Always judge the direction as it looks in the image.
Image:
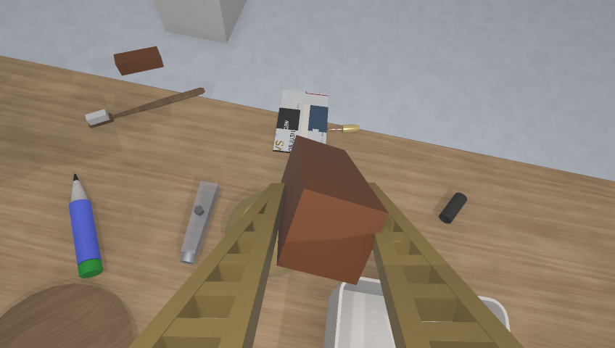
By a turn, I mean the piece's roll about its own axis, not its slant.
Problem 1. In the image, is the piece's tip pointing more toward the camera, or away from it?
away

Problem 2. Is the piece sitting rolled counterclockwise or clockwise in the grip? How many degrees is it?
clockwise, 20°
